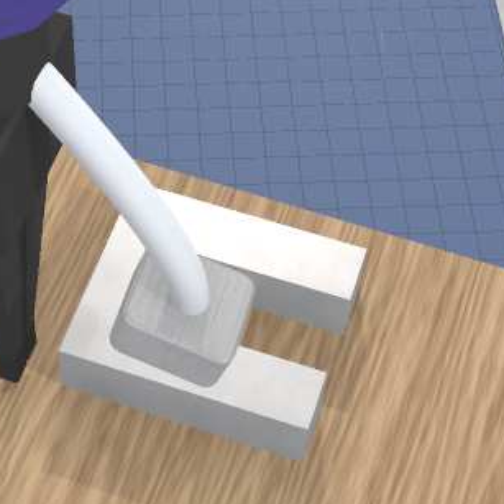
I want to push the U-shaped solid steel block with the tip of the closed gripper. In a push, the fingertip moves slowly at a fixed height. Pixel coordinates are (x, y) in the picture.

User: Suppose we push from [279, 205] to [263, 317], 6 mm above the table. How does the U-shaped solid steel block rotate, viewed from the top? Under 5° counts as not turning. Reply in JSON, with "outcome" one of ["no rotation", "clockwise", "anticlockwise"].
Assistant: {"outcome": "clockwise"}
